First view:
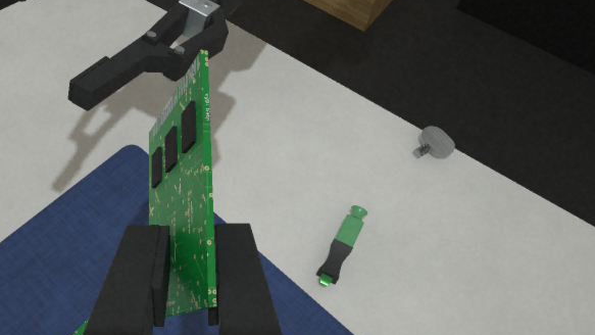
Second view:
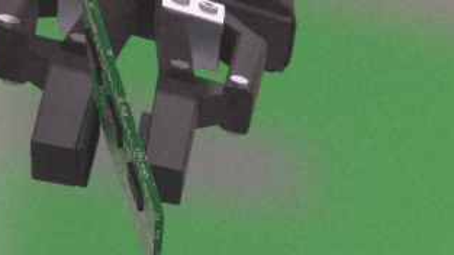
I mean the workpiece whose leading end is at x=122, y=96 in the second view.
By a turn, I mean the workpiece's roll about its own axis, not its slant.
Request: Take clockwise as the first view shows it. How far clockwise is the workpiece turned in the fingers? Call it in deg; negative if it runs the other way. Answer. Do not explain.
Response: 20

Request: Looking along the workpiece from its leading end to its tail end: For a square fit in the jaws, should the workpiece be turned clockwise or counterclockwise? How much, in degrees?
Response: 20 deg clockwise
